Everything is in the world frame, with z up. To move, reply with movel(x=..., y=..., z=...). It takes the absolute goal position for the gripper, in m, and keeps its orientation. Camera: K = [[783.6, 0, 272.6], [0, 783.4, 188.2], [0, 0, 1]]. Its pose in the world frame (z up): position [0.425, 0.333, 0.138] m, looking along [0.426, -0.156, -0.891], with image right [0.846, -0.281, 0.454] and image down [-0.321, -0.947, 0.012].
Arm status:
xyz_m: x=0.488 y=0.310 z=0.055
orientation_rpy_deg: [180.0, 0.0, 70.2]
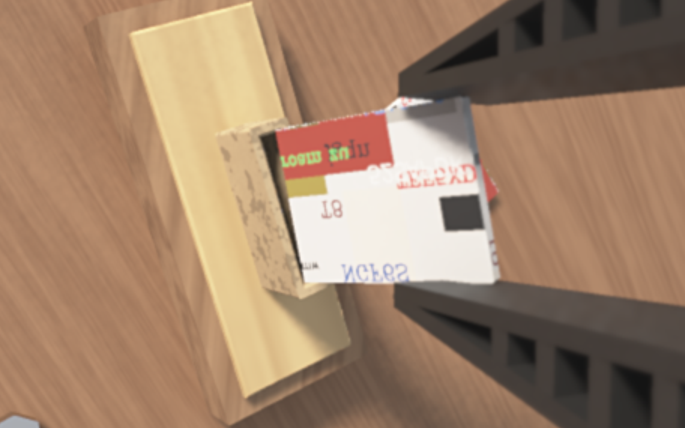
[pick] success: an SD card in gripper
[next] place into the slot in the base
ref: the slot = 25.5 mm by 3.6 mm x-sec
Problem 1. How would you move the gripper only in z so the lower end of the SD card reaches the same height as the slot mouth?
movel(x=0.488, y=0.310, z=0.049)
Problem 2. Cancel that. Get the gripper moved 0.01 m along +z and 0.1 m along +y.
movel(x=0.488, y=0.410, z=0.065)
